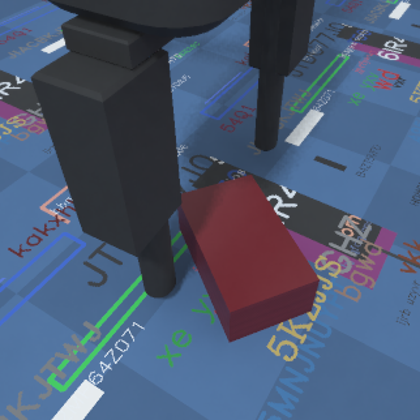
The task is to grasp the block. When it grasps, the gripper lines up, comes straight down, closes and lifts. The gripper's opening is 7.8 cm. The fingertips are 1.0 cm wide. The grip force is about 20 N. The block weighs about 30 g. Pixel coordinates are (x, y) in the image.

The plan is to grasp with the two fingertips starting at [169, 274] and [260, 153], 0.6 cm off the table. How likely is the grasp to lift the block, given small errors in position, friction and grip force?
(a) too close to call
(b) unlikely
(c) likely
b
